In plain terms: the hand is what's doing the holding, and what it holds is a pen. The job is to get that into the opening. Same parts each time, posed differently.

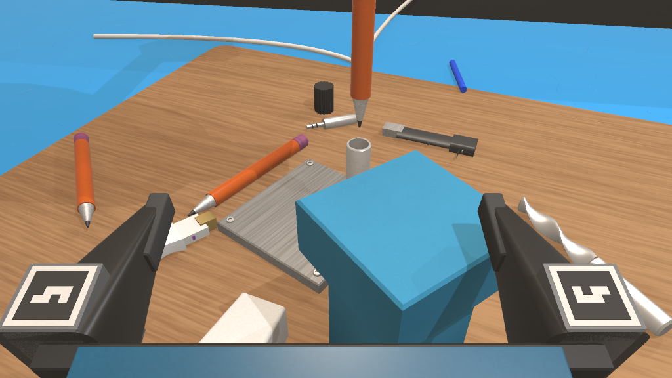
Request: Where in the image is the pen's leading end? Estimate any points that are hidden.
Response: x=359, y=127
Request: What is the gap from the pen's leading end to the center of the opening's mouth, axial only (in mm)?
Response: 9.9

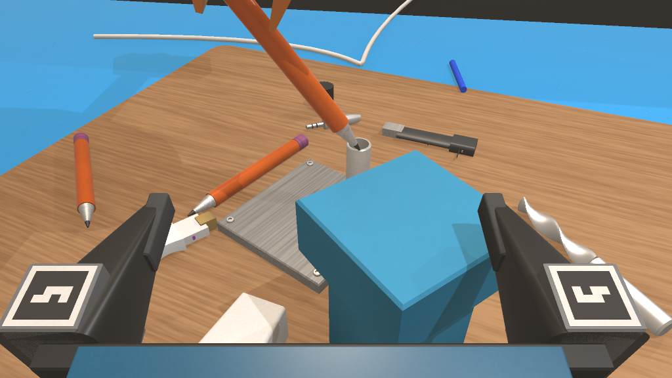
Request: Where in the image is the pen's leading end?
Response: x=359, y=150
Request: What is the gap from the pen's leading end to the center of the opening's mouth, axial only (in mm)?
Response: 0.4

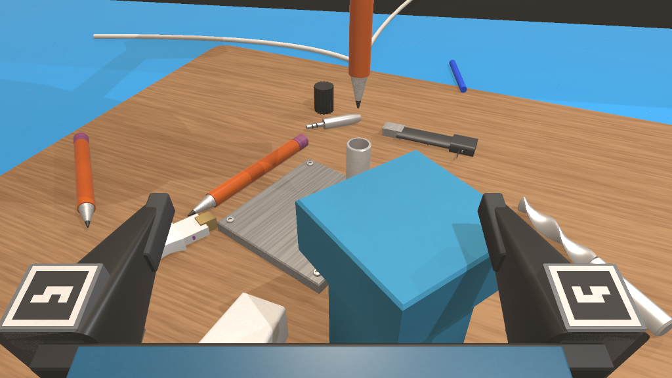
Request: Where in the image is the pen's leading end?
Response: x=358, y=107
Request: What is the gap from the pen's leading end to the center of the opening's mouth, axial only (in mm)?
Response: 22.8

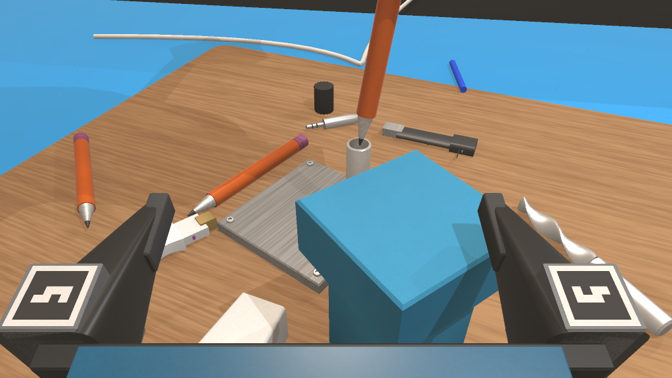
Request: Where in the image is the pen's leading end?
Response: x=359, y=145
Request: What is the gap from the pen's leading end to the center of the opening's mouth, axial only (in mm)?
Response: 0.2
